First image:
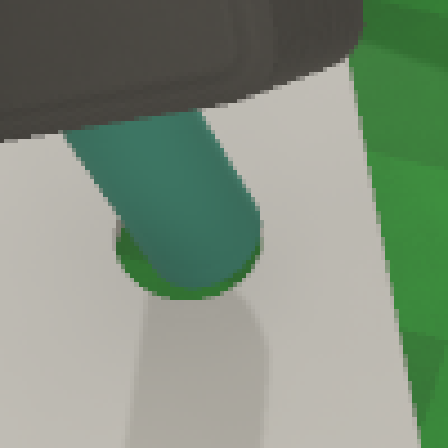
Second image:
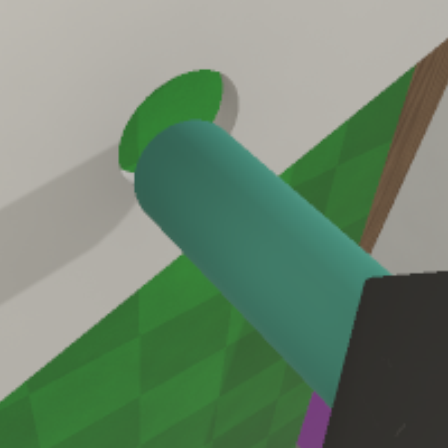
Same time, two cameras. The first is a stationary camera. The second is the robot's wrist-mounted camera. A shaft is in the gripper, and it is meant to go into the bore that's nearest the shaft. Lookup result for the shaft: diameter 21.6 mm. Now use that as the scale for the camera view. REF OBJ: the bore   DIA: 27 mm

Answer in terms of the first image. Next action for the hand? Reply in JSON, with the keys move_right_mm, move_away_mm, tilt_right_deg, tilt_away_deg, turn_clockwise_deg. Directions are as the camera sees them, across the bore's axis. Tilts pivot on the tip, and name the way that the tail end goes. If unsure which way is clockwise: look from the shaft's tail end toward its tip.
{"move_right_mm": -3.1, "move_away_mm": 4.0, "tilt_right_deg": 18, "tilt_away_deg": 2, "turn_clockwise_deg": 0}
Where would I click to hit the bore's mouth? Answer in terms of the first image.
[188, 236]
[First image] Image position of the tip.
[205, 236]
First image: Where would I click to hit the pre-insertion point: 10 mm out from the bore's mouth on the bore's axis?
[186, 203]
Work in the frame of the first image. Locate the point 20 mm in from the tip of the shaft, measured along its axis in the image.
[167, 177]
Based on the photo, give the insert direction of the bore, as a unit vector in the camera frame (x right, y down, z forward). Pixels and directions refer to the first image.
[0.03, 0.73, 0.68]
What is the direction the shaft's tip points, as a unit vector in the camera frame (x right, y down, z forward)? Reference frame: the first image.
[0.34, 0.66, 0.67]
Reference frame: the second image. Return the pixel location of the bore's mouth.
[181, 132]
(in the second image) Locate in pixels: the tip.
[185, 172]
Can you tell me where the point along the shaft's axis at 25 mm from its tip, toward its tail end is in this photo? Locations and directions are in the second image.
[255, 238]
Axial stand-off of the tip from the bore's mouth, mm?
5 mm
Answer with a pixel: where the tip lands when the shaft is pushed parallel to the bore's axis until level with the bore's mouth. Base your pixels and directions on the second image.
[168, 153]
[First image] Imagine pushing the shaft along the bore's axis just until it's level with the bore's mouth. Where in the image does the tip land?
[206, 254]
